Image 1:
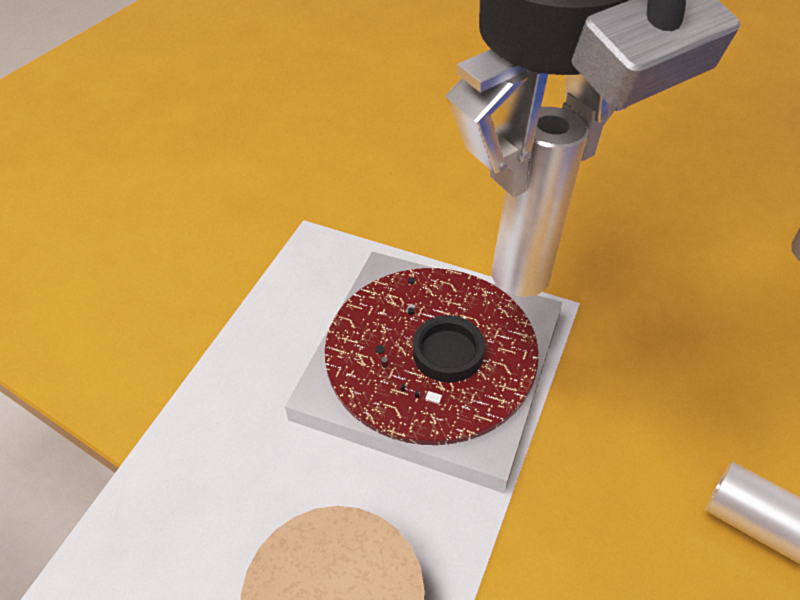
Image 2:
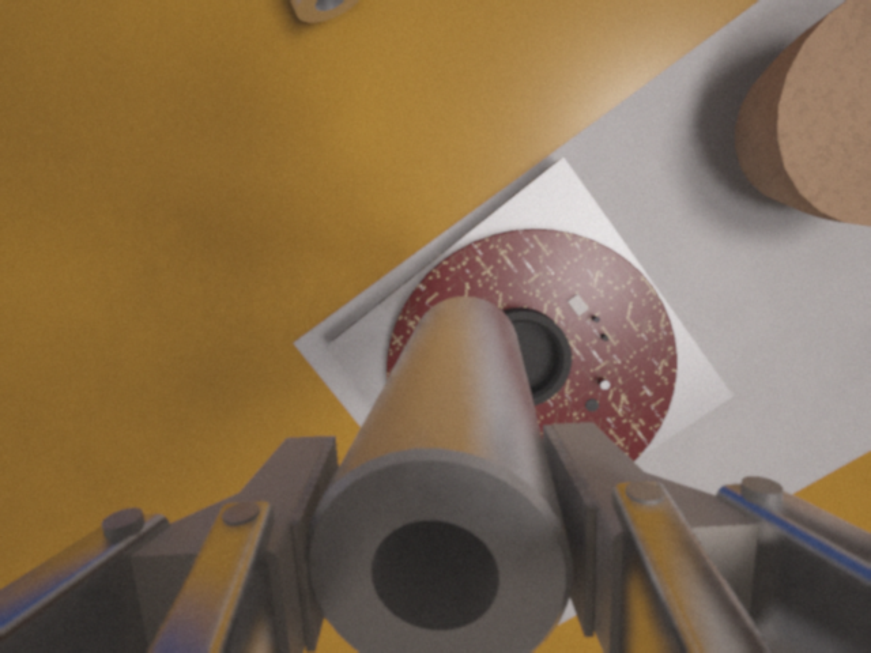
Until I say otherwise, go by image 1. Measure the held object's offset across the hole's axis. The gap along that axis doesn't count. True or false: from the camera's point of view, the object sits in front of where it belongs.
True

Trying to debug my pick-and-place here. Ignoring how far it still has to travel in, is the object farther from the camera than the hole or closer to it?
Closer

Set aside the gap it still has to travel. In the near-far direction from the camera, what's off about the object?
It's too near the camera.

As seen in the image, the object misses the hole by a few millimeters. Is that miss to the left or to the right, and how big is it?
To the right, 43 mm

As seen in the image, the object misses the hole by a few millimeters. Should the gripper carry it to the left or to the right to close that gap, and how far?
To the left, 43 mm

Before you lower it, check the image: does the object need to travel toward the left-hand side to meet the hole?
Yes

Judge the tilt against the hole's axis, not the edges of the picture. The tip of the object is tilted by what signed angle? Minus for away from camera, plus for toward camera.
+2.8°

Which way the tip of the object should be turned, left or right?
It should be turned to the right.

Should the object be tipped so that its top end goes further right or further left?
left
